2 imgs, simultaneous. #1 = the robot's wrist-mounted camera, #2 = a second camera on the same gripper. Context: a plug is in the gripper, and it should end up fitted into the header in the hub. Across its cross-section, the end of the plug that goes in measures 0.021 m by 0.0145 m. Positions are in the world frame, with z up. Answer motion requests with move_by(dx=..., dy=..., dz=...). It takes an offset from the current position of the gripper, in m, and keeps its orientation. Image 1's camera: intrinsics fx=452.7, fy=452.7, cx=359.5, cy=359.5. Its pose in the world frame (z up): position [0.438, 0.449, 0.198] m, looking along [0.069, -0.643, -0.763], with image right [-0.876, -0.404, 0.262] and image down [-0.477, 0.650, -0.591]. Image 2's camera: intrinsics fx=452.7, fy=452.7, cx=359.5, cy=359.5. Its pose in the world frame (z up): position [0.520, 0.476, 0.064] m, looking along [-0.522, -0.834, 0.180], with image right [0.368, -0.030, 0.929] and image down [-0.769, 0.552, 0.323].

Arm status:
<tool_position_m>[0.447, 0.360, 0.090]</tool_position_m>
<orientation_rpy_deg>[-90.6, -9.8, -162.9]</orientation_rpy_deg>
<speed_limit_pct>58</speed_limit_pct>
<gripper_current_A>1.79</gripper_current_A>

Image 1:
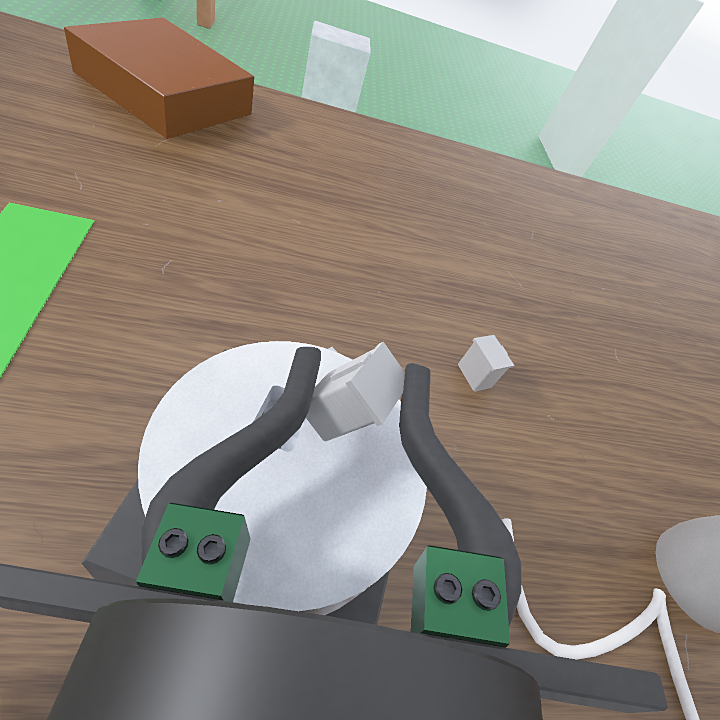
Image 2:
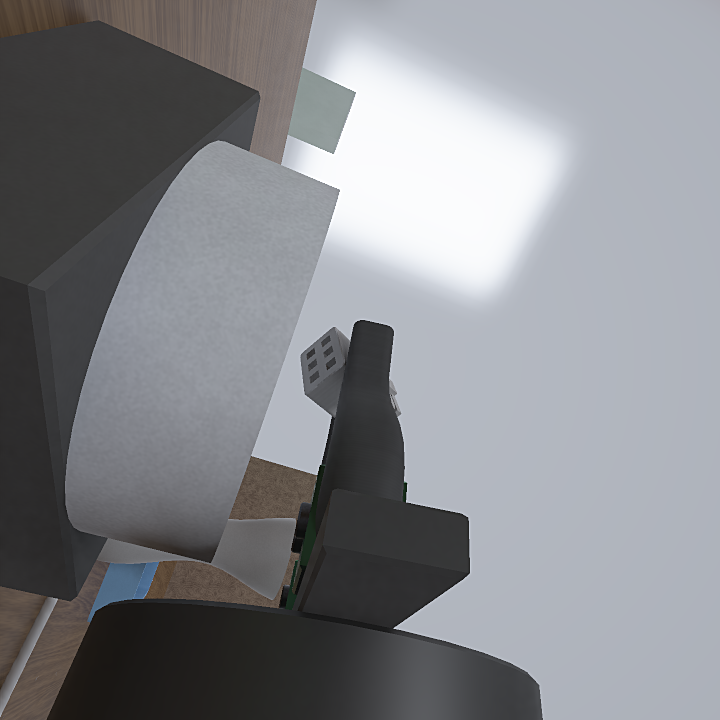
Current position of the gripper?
[0.447, 0.360, 0.090]
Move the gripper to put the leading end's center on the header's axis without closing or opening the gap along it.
move_by(dx=0.012, dy=0.006, dz=0.000)
